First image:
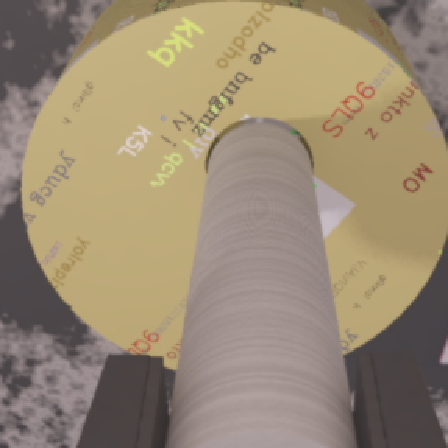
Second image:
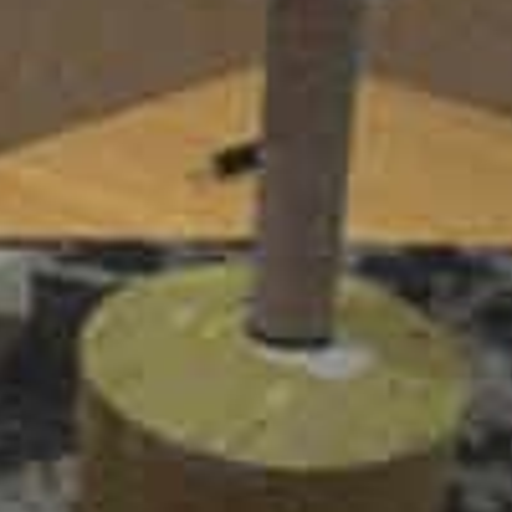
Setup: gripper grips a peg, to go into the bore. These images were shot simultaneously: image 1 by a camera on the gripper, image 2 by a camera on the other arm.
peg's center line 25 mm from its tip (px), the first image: (260, 226)
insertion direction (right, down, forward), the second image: [-0.02, 0.82, 0.58]
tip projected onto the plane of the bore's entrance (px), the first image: (259, 168)
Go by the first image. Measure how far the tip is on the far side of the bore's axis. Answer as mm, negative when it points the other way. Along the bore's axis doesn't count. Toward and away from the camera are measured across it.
+1
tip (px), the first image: (259, 171)
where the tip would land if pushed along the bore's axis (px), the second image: (289, 329)
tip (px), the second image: (290, 324)
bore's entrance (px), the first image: (259, 166)
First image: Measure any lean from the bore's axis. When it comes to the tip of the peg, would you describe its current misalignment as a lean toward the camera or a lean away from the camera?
Away
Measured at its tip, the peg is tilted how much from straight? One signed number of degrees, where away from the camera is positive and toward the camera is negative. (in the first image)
+7°
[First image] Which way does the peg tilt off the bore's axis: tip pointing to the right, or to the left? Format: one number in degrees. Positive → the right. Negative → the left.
0
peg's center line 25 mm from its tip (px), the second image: (299, 216)
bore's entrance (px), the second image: (289, 328)
